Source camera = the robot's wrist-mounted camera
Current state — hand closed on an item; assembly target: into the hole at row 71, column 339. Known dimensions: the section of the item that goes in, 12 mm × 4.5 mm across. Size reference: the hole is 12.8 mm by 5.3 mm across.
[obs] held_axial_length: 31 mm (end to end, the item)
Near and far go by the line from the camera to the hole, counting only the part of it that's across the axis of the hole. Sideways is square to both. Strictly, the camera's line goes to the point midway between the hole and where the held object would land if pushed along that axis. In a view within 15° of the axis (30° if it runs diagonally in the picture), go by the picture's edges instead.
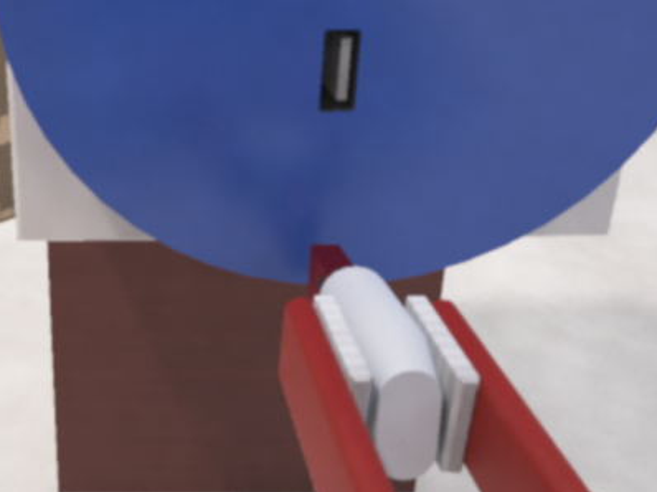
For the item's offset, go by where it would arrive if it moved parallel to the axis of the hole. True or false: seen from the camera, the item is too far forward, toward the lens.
False
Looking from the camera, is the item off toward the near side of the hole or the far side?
Far side
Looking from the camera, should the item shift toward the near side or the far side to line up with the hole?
Near side
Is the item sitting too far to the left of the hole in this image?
Yes
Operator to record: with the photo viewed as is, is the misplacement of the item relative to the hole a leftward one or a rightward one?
Leftward
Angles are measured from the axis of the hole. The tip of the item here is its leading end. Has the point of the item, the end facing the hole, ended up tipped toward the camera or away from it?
Away from it
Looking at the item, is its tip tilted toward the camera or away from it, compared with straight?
away
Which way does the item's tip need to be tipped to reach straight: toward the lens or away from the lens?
Toward the lens, by 5°.
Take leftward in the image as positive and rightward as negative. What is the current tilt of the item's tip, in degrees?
4°
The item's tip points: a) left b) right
a
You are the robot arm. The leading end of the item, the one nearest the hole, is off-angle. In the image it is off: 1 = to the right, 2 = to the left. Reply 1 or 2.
2
